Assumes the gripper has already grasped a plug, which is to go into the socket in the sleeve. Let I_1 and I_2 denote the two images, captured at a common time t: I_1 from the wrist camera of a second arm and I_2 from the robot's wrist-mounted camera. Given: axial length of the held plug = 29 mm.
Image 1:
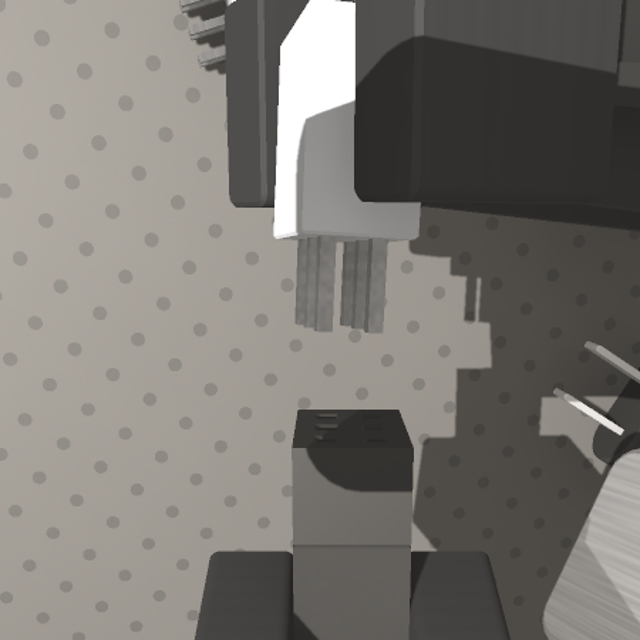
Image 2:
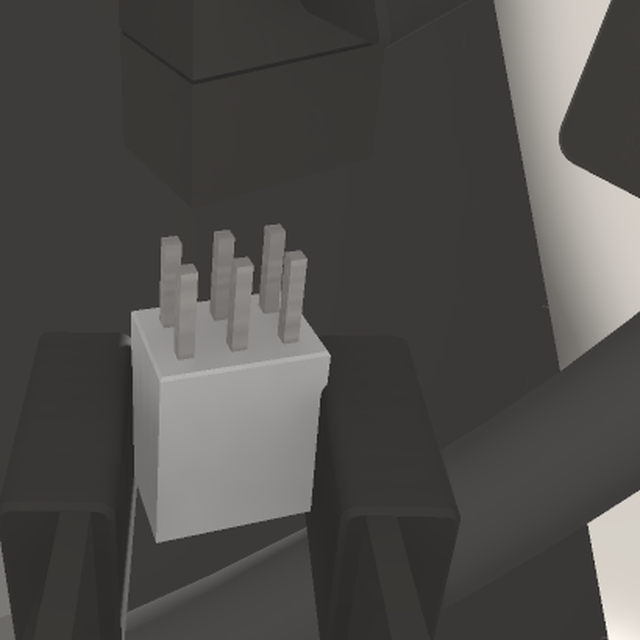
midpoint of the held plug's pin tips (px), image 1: (336, 328)
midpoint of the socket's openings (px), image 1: (350, 427)
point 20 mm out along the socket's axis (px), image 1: (351, 234)
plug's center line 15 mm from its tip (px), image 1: (343, 178)
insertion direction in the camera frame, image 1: [0.00, 0.97, 0.24]
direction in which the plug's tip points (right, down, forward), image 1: [-0.04, 0.98, 0.18]
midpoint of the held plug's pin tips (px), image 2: (233, 248)
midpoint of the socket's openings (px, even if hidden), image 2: (246, 151)
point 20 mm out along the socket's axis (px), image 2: (239, 339)
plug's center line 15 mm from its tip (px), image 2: (224, 381)
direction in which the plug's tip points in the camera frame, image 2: [0.03, -0.90, -0.44]
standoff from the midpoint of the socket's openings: 10.6 mm
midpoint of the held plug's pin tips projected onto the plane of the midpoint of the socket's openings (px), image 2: (236, 144)
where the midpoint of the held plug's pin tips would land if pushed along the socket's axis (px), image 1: (336, 427)
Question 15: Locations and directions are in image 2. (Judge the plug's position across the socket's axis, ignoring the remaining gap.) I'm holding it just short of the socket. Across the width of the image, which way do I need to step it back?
To the right.
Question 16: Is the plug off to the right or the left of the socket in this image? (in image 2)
The left
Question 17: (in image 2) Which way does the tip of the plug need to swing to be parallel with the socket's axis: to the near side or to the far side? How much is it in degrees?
4° to the near side
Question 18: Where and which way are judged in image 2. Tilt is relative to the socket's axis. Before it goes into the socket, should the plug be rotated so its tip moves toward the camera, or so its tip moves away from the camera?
It should be rotated so its tip moves toward the camera.
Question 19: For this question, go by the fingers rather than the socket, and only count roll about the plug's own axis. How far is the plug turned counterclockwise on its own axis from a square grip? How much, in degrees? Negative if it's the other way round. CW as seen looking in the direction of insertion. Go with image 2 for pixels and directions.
-17
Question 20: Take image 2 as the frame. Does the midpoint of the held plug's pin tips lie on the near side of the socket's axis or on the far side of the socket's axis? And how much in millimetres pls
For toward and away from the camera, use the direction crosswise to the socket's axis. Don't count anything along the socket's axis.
1.3 mm to the far side
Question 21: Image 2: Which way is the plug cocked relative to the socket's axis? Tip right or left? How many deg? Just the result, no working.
2° right
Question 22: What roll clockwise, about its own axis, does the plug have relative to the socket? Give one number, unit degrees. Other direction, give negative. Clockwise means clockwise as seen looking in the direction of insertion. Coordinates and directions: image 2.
-13
